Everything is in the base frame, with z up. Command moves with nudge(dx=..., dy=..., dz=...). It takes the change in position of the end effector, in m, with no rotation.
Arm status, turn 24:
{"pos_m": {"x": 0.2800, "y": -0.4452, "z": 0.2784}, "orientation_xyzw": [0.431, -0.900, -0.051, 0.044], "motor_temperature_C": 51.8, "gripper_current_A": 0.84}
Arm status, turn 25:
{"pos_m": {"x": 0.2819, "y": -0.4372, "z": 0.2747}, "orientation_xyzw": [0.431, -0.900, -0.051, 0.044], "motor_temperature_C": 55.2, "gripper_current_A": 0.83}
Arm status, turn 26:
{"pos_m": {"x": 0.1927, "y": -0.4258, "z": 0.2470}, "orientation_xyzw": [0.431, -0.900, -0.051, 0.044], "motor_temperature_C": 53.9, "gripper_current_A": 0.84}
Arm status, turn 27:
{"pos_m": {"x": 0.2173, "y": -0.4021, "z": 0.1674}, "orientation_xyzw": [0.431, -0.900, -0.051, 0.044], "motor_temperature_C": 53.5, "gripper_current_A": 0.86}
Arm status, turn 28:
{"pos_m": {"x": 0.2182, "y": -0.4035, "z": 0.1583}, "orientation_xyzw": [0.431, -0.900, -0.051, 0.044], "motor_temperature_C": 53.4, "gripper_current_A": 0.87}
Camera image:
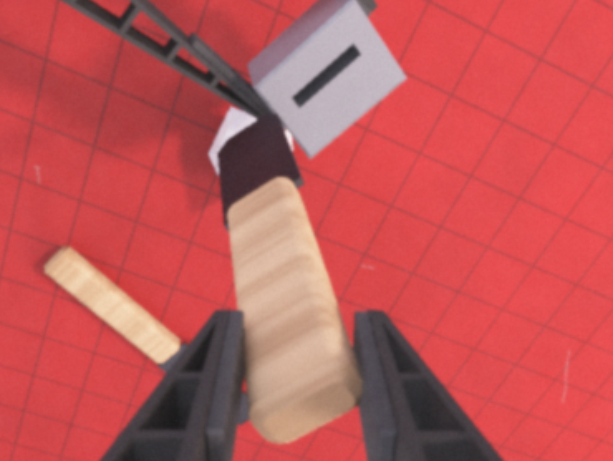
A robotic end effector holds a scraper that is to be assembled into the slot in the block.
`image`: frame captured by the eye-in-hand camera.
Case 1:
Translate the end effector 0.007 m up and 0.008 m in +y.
nudge(dx=0.0000, dy=0.0080, dz=0.0070)
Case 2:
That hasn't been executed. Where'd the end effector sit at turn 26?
{"x": 0.1927, "y": -0.4258, "z": 0.2470}
